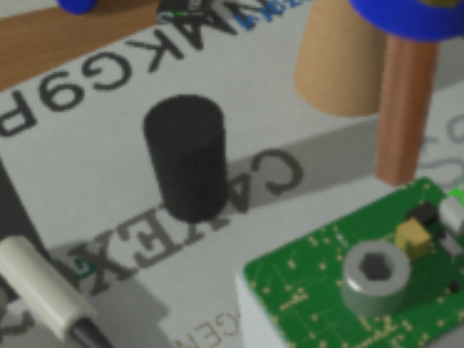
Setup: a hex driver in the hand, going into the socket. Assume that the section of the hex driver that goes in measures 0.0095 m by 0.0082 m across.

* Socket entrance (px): (377, 266)
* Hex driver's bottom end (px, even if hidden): (394, 172)
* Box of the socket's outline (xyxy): [358, 252, 395, 281]
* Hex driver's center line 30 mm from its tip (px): (411, 62)
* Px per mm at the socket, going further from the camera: 3.2
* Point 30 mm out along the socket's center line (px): (390, 193)
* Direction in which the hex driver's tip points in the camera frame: [0.01, 0.72, 0.70]
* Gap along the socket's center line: 0.0404 m
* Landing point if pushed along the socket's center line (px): (376, 275)
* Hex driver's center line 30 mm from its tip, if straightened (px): (412, 61)
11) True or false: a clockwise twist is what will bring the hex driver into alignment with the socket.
True
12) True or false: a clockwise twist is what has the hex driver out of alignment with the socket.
False
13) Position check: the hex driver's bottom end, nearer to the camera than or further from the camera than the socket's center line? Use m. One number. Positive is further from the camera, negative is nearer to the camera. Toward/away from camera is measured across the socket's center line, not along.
-0.0028
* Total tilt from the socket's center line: 0.4 degrees
